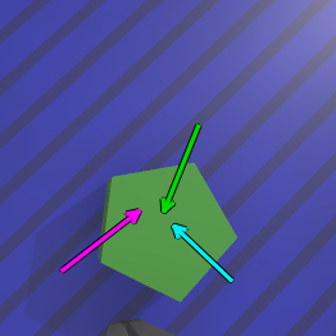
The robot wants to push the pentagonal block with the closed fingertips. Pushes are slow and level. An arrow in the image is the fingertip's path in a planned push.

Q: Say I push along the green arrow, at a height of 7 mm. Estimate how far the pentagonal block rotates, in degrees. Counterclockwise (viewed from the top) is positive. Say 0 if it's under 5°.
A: 0
